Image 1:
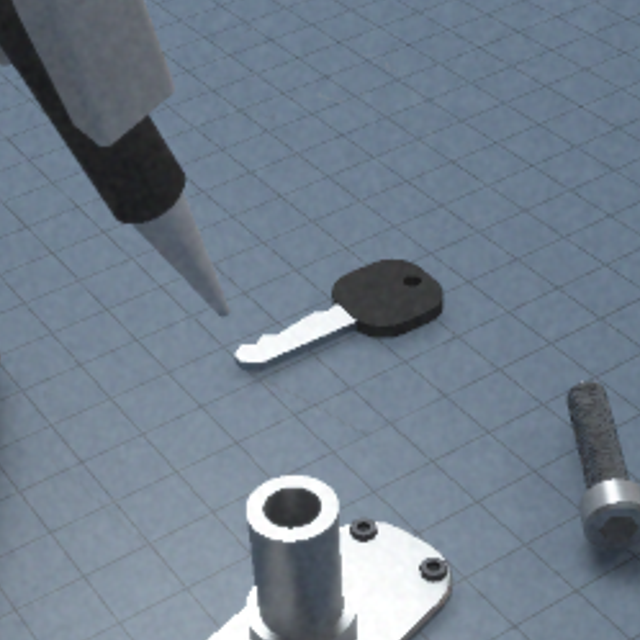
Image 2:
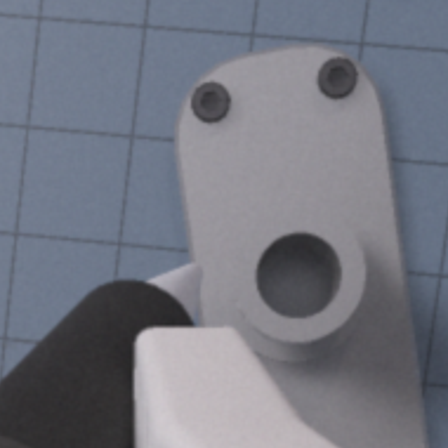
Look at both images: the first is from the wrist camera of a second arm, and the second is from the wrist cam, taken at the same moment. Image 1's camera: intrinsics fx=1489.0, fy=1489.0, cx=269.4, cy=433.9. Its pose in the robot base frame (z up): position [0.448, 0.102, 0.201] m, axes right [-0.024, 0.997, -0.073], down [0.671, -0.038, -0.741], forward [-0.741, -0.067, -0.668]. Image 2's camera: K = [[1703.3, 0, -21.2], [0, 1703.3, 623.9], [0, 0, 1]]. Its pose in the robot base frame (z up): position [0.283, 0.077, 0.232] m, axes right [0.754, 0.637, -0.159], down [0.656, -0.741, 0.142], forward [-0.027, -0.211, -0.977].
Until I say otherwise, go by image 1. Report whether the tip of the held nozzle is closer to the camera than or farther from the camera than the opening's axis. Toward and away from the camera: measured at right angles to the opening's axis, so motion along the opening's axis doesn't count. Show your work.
Tip at [224, 312], opening at [292, 507]
Gap along the axis ≈ 34.1 mm
Pushed straight in, it lands at [244, 478]
Its miss has a component of 33.4 px farther from the camera
Scale that way ≈ 4.31 px/mm
Offset = 33.4 / 4.31 = 7.7 mm
Answer: farther
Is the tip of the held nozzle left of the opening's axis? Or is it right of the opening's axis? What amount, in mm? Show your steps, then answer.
Tip at [224, 312], opening at [292, 507]
Gap along the axis ≈ 34.1 mm
Pushed straight in, it lands at [244, 478]
Its miss has a component of 44.6 px left
Scale that way ≈ 6.19 px/mm
Offset = 44.6 / 6.19 = 7.2 mm
Answer: 7.2 mm left
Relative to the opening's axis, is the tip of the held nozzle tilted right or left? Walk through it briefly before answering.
Tip at [224, 312]
30 mm back along its center line: [127, 160]
If it were straight, that would be at [203, 135]
The difference has a component of 79.2 px left
At about 7.41 px/mm, that's 79.2 / 7.41 = 10.7 mm
Its tail end leans asin(10.7 / 30) = 21° that way, so its tip points right
Answer: right
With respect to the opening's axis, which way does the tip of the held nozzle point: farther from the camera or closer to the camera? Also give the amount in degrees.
2 deg farther
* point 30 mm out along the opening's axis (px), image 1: [279, 362]
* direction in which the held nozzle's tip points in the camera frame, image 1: [0.42, 0.64, 0.65]
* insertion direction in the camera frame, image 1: [0.07, 0.74, 0.67]
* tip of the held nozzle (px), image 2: [194, 272]
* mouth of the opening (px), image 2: [298, 275]
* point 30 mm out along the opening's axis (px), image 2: [306, 257]
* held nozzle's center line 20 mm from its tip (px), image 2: [142, 334]
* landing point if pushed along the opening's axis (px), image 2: [204, 290]
